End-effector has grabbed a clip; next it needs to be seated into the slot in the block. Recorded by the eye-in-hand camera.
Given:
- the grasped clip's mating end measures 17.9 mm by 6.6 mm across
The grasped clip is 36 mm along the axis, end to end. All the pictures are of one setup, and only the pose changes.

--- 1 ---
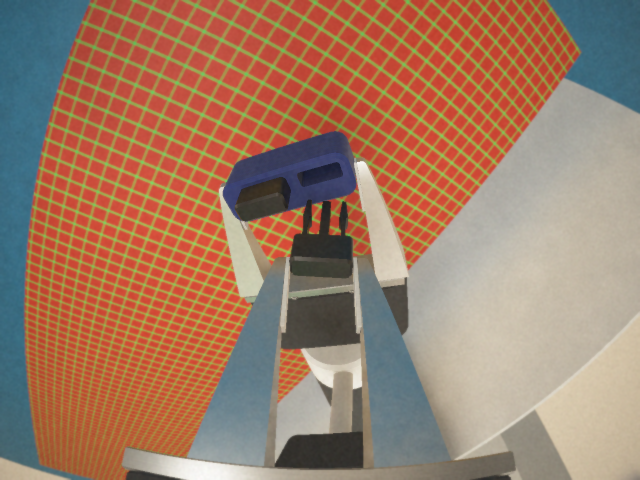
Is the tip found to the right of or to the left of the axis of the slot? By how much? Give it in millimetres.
right, 3.6 mm
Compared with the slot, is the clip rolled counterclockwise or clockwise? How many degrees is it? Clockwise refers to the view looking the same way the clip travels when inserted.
clockwise, 19 degrees
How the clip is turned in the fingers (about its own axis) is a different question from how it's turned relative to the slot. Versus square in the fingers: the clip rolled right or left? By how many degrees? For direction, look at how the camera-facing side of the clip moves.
0 degrees

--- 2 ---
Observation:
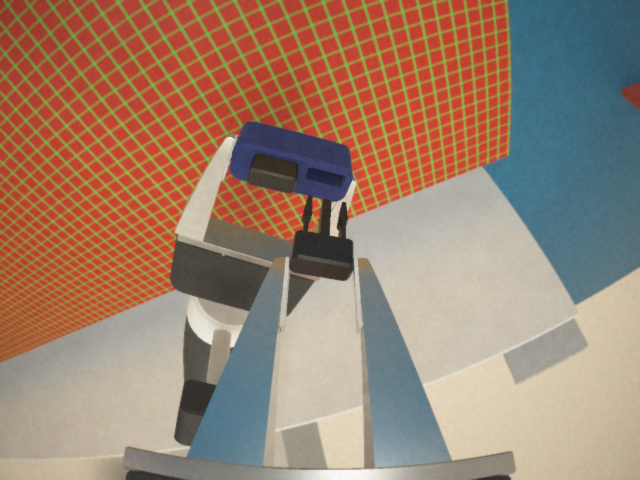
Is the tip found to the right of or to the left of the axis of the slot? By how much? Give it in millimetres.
0.0 mm
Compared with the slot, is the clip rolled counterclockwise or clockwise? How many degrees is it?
counterclockwise, 6 degrees
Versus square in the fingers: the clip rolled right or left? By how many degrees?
right, 11 degrees

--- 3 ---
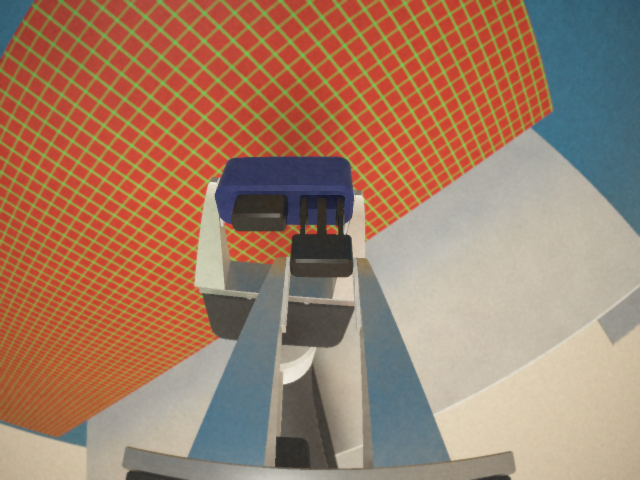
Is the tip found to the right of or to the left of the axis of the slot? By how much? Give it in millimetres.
0.0 mm
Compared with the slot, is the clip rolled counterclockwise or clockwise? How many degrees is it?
0 degrees
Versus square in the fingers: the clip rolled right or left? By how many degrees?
0 degrees

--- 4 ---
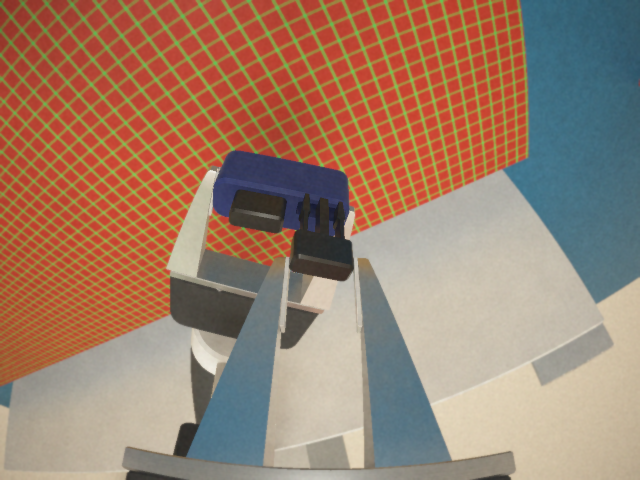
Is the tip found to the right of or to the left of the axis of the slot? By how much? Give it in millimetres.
right, 1.4 mm
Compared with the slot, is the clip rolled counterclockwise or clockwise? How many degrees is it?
clockwise, 4 degrees
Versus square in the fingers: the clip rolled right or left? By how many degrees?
right, 17 degrees

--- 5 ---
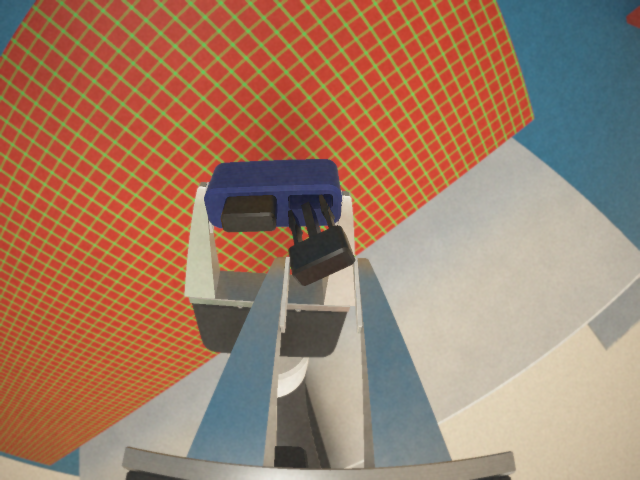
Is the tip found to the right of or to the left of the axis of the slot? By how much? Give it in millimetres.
left, 1.1 mm
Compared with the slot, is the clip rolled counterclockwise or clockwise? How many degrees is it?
counterclockwise, 25 degrees
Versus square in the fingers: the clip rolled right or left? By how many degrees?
left, 25 degrees

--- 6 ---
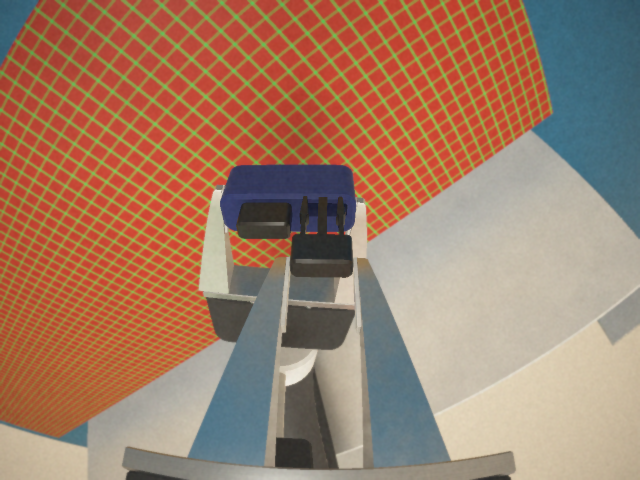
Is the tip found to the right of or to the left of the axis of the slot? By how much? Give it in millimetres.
left, 1.0 mm
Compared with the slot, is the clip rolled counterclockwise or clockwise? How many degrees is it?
0 degrees
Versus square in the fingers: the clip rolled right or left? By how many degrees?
0 degrees

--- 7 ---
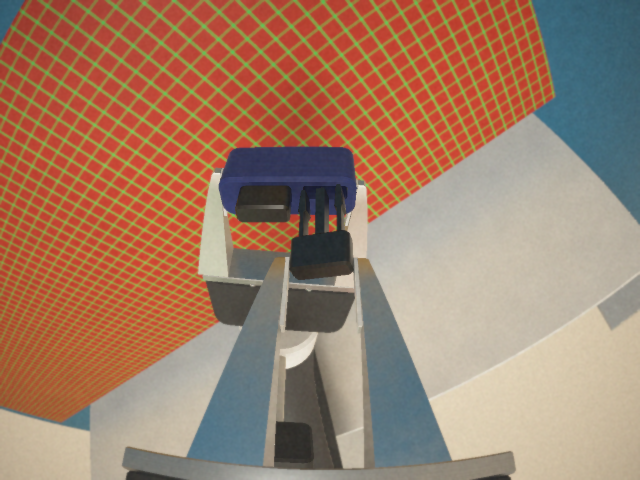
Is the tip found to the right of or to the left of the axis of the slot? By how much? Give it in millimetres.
left, 1.2 mm
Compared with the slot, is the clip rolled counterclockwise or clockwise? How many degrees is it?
counterclockwise, 16 degrees
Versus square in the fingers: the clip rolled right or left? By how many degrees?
left, 16 degrees
